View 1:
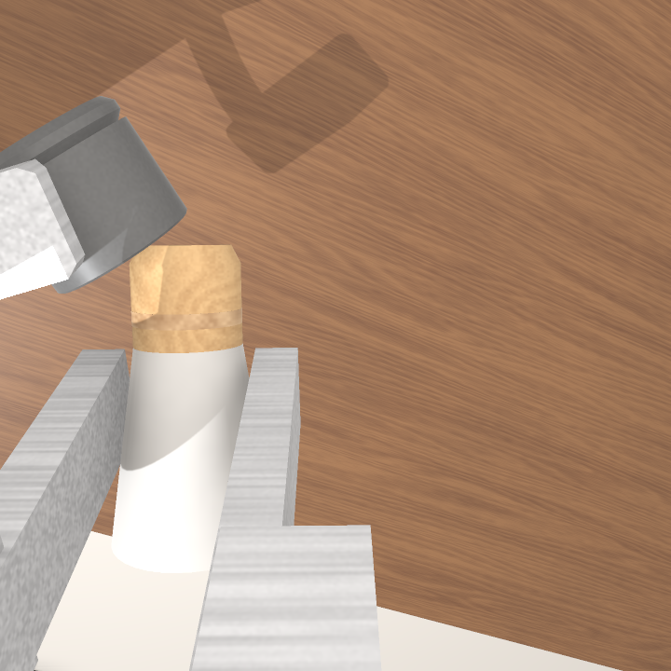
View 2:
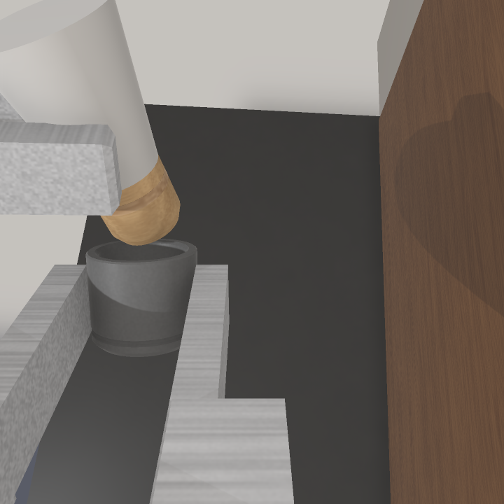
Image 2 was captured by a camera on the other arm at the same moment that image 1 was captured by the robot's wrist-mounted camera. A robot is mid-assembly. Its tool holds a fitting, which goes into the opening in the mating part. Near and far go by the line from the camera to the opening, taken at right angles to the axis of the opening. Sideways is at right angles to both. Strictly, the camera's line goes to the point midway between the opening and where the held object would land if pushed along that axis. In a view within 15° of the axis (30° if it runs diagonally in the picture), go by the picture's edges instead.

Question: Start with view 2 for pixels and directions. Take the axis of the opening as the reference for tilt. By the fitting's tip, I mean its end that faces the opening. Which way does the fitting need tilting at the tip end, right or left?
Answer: Left
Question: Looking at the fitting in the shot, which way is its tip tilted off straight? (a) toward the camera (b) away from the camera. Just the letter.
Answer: b
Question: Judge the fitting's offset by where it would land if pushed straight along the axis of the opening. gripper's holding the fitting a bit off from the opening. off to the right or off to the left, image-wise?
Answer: to the right
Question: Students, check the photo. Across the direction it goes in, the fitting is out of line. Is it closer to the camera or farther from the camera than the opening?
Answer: Farther
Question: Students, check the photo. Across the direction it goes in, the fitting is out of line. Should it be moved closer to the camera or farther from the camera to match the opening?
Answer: Closer
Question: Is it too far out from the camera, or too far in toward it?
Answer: Too far out from the camera, 9.9 mm.
